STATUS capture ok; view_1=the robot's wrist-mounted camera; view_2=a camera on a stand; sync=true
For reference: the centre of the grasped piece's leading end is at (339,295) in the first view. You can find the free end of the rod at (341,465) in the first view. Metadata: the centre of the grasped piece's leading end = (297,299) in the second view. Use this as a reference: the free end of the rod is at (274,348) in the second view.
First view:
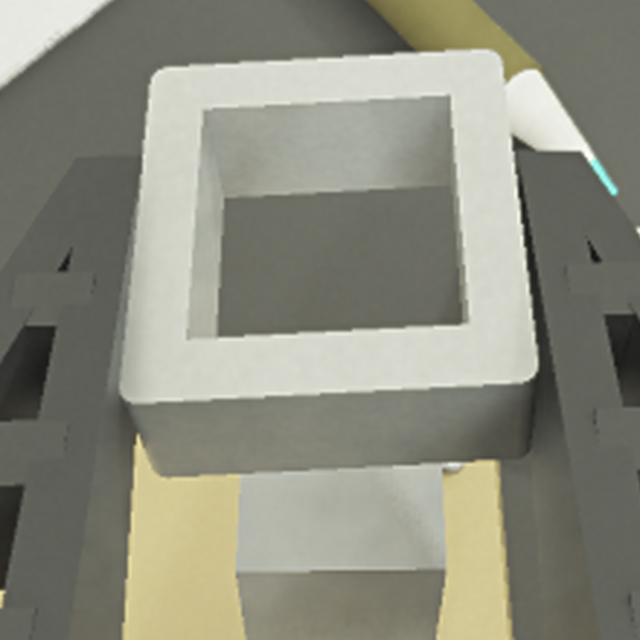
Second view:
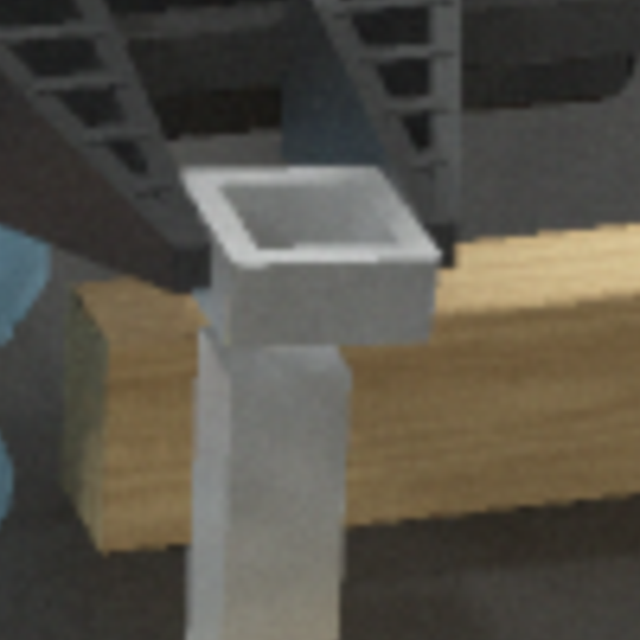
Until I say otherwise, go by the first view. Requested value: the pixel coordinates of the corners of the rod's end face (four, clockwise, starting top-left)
(245,370), (436,369), (447,569), (235,571)
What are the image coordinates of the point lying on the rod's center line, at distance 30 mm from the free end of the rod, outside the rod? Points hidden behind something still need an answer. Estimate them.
(341,211)
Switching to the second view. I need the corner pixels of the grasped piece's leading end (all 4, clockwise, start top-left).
(165,254), (366,249), (432,344), (225,350)
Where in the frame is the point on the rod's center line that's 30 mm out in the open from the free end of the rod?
(285,97)
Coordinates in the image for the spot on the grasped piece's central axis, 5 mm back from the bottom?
(302,256)
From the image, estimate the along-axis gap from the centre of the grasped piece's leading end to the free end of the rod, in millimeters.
9.5
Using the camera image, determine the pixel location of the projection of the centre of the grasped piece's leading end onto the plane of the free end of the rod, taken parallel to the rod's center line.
(293,378)
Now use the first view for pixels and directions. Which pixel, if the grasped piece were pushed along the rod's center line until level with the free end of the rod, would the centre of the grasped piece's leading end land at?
(339,365)
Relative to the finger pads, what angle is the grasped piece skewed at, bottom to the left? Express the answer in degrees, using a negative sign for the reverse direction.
-4
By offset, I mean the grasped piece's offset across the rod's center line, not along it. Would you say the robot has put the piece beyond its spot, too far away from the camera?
Yes
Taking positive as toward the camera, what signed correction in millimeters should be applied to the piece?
+6.8 mm
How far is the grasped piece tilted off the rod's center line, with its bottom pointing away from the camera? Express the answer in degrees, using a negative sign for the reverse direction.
0
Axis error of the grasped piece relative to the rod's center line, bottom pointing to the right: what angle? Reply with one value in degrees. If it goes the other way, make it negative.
4
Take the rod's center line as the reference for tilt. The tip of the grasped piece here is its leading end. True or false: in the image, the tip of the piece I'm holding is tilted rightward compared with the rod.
True
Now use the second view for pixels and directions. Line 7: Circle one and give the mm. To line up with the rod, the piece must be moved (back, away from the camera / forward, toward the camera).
Back, away from the camera, 6.4 mm
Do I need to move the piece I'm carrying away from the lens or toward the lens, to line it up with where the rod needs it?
I need to move it away from the lens.
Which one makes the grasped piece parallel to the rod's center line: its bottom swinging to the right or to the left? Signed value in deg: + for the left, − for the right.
-4
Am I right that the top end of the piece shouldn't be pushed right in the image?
Yes
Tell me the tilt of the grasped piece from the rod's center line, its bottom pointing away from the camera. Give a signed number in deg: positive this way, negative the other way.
-1
